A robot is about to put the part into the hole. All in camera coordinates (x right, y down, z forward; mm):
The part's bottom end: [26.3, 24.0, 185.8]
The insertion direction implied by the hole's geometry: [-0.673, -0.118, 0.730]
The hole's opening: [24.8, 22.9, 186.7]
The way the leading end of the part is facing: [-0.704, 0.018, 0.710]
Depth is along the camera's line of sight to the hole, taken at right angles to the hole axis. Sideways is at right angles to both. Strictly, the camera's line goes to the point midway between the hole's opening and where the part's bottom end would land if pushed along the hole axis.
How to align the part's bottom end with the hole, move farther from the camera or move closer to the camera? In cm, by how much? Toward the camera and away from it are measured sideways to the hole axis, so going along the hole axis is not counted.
closer, 0.1 cm
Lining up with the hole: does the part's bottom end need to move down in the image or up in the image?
up
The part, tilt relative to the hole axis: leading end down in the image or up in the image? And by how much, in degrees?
down, 8 degrees
